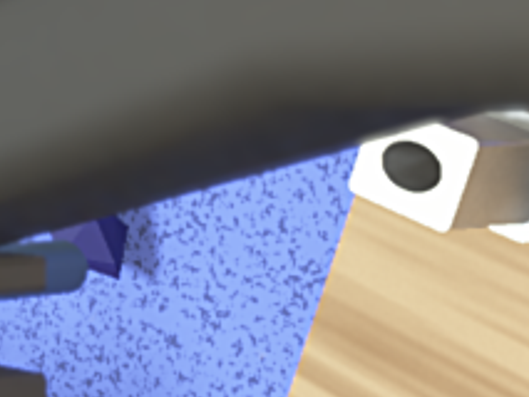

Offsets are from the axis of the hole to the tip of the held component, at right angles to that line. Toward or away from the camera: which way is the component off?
Toward the camera
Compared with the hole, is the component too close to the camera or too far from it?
Too close
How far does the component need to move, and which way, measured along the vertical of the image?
9 mm toward the top
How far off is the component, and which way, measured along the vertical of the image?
9 mm toward the bottom
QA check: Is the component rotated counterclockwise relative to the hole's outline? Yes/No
Yes
